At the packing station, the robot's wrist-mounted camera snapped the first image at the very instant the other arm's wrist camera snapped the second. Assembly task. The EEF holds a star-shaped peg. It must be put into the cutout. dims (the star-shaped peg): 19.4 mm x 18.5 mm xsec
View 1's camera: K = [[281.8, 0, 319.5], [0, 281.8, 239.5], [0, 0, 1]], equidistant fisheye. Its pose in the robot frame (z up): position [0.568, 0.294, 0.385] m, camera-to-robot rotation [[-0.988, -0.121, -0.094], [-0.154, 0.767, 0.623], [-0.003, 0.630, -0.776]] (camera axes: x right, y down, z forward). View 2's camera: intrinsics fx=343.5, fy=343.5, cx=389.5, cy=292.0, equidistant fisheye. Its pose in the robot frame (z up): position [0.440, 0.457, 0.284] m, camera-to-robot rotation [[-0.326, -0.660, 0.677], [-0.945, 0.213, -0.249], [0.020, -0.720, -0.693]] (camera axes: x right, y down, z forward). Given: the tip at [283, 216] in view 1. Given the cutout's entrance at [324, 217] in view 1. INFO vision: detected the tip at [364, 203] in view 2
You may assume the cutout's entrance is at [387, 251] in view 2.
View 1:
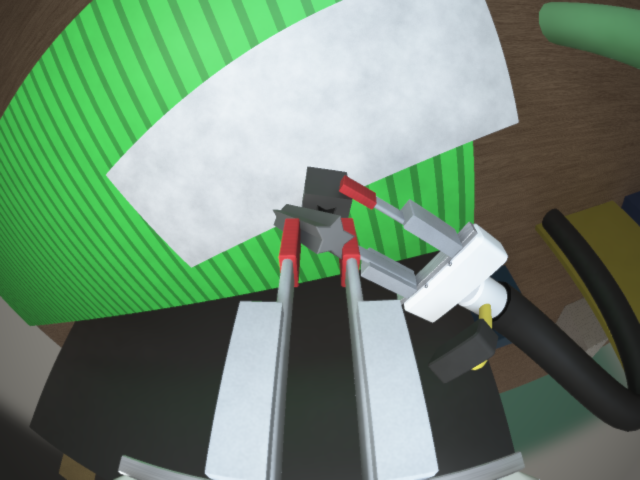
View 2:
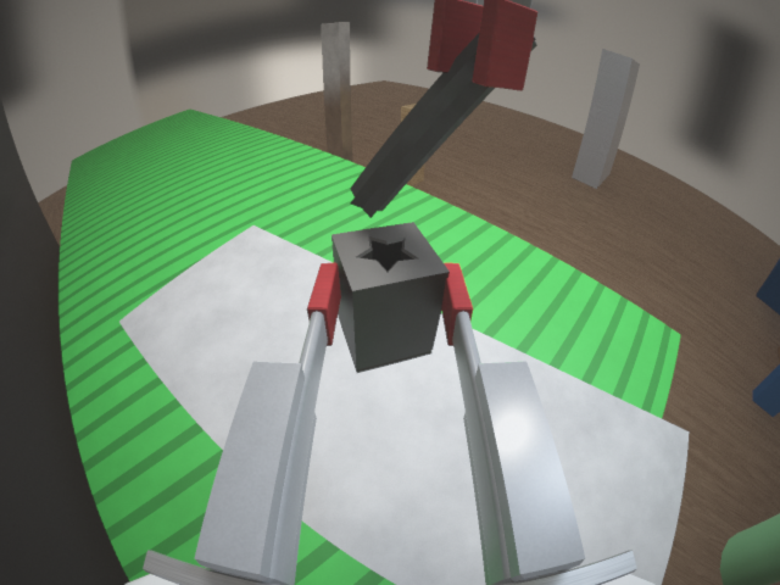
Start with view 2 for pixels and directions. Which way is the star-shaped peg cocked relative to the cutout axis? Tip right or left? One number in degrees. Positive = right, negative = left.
-32
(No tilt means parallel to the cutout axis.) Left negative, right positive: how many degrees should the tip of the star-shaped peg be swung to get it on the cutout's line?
32°
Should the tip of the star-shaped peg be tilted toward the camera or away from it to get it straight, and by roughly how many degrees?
Toward the camera, 7°
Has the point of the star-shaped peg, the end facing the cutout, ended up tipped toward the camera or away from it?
Away from it
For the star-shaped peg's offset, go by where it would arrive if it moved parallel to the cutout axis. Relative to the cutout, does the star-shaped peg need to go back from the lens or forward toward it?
Forward toward the lens, 31.2 mm.
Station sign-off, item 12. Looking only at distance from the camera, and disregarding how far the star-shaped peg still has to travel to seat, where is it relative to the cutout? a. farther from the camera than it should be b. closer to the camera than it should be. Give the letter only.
a
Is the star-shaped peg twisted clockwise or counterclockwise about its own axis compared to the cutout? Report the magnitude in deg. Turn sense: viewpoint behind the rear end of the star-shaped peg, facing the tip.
Counterclockwise, 24 deg
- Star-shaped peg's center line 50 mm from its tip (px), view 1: [300, 223]
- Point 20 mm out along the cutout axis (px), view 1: [325, 232]
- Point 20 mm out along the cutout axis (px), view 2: [389, 208]
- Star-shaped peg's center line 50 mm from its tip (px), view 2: [431, 123]
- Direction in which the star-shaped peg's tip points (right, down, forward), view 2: [-0.57, 0.52, 0.63]
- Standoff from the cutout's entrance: 0.0051 m
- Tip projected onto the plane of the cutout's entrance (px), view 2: [364, 212]
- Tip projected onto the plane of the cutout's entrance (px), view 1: [283, 212]
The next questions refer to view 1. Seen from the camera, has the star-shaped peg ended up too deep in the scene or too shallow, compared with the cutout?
Too shallow
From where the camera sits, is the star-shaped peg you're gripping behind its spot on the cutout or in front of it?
In front
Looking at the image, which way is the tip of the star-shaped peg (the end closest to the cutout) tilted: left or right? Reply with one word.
left
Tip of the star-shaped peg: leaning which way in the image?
Left
